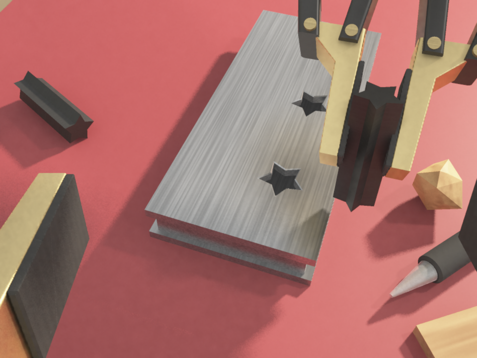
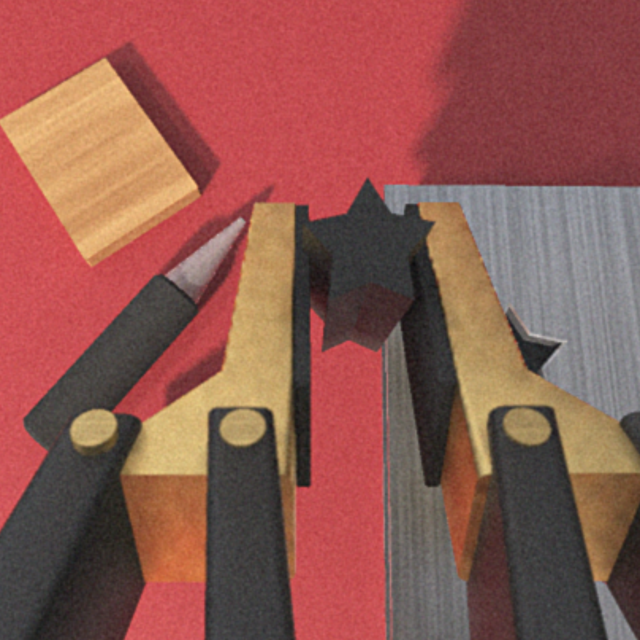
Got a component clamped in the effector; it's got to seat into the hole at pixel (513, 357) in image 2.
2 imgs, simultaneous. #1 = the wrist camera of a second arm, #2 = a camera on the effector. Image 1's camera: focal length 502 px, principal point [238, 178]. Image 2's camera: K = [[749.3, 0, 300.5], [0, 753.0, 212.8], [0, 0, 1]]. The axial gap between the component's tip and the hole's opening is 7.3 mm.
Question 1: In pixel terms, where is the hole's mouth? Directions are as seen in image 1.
[281, 178]
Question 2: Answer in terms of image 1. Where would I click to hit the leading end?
[354, 197]
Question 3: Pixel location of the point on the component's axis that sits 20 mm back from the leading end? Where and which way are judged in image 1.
[363, 160]
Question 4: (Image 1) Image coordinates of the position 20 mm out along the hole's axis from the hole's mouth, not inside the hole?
[285, 146]
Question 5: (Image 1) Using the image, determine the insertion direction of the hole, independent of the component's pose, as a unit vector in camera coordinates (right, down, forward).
[-0.01, 0.65, 0.76]
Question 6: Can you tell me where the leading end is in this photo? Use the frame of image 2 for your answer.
[348, 314]
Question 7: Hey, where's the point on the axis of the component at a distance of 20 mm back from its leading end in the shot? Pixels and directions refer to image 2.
[354, 292]
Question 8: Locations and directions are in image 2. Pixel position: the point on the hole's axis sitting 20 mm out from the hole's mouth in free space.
[541, 333]
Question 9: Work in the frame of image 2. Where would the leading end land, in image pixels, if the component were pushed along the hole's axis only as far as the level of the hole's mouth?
[347, 324]
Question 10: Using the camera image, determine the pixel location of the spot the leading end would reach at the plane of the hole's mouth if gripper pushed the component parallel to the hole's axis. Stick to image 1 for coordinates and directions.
[350, 208]
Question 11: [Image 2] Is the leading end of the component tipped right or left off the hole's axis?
left
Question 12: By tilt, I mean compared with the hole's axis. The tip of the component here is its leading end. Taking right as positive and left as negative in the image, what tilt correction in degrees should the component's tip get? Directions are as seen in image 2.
1.7°
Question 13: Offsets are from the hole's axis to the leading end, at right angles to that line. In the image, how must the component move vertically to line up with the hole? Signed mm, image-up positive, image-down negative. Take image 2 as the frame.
-7 mm
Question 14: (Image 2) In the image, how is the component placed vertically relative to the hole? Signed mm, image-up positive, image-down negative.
+7 mm
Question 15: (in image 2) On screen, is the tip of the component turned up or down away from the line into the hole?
up
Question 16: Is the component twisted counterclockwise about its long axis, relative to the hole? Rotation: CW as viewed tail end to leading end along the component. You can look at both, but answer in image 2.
yes
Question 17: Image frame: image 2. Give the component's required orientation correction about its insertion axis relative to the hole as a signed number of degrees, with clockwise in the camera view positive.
1.6°
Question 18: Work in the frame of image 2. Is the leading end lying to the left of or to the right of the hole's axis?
left
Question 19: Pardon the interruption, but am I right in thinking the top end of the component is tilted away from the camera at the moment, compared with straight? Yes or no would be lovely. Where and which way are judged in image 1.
Yes
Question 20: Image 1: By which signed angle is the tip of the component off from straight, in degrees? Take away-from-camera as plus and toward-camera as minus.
-4.7°
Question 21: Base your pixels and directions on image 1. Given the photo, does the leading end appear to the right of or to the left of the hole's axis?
right
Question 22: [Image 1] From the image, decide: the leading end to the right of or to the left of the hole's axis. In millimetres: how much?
31 mm right
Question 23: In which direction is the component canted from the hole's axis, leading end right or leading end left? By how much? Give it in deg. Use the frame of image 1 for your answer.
1.4° right
